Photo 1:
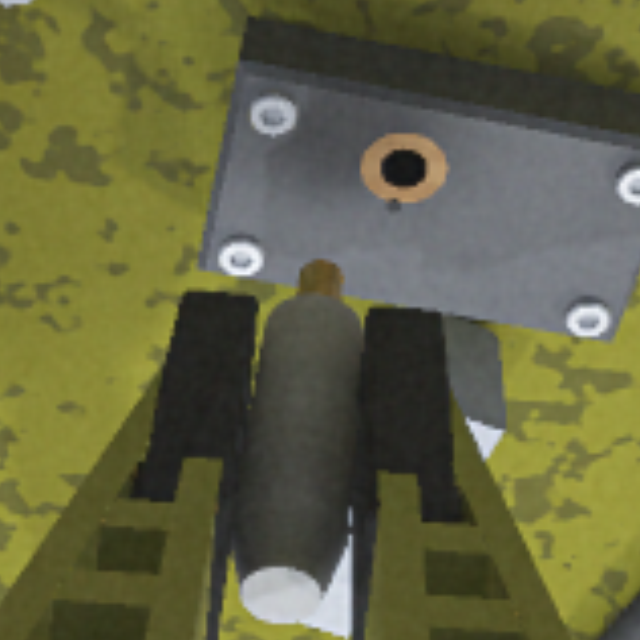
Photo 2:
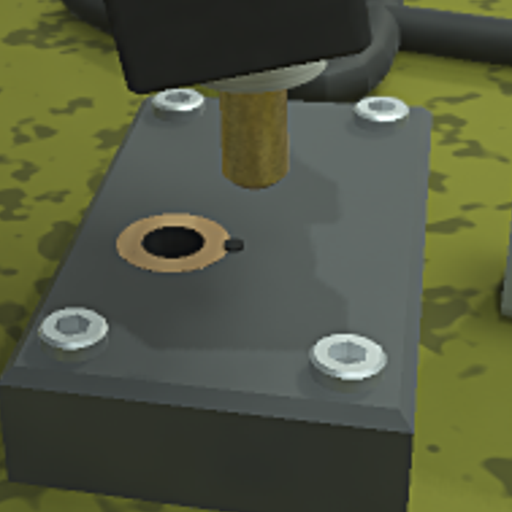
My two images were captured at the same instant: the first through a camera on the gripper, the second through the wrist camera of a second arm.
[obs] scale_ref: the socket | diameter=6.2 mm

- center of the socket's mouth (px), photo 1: [404, 168]
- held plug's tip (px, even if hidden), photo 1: [321, 273]
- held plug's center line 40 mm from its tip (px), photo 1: [288, 535]
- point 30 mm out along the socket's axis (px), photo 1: [405, 329]
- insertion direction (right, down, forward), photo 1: [0.00, -0.47, 0.88]
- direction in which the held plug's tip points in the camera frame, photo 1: [0.03, -0.45, 0.89]
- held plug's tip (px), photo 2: [255, 178]
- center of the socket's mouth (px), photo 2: [173, 242]
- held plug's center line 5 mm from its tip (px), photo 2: [254, 126]
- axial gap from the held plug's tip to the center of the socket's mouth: 12.2 mm
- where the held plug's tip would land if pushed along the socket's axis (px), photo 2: [254, 296]
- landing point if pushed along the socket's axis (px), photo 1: [326, 212]

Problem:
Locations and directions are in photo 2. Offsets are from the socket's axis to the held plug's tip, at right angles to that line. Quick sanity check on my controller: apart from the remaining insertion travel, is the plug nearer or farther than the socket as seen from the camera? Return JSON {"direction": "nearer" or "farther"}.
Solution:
{"direction": "nearer"}

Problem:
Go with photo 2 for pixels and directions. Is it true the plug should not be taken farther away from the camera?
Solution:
No

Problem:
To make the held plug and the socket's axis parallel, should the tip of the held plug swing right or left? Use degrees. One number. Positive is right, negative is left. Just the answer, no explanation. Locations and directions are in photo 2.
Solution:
-1

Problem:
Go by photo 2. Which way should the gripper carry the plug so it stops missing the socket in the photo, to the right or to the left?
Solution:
It should carry it to the left.

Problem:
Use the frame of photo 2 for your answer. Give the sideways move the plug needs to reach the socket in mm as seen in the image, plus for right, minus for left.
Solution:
-7.5 mm
